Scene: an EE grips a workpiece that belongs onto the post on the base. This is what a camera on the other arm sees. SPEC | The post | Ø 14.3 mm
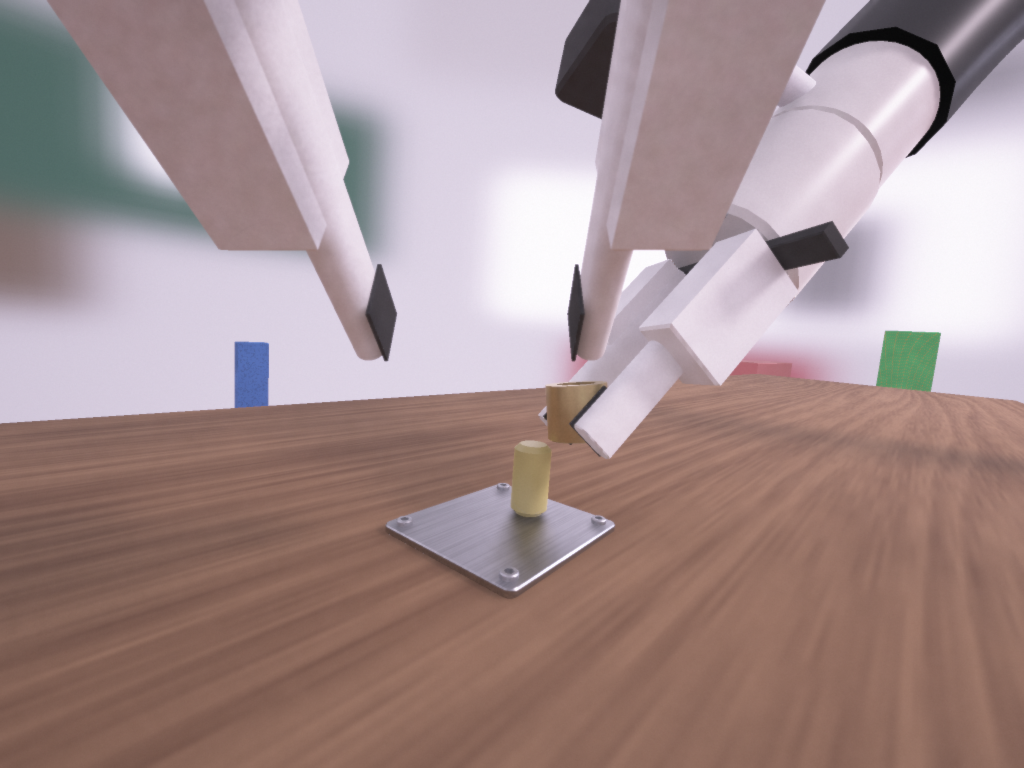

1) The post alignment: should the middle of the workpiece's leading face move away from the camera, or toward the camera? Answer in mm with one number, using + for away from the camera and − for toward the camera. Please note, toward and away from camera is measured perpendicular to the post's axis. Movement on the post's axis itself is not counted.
-4

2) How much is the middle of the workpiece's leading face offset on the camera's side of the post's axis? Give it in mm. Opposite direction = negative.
-4

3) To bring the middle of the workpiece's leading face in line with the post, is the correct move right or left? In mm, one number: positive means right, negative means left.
-17

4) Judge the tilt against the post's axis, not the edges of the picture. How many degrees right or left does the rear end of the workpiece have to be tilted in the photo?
8° right.

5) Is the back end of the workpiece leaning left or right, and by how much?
Left, 8°
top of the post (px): (533, 443)
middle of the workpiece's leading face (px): (578, 437)
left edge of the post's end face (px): (520, 442)
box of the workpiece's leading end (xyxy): [548, 431, 609, 443]
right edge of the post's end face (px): (546, 445)
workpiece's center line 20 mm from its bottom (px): (576, 386)
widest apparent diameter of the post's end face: 27 px
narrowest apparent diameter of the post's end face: 6 px
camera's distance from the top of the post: 17.2 cm
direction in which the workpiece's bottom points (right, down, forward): [0.06, 1.00, 0.06]
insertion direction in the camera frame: [-0.07, 0.99, 0.11]
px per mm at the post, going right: 2.6
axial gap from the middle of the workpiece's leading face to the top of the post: 3 mm
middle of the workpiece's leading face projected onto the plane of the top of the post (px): (577, 445)
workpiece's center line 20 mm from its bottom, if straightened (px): (583, 386)
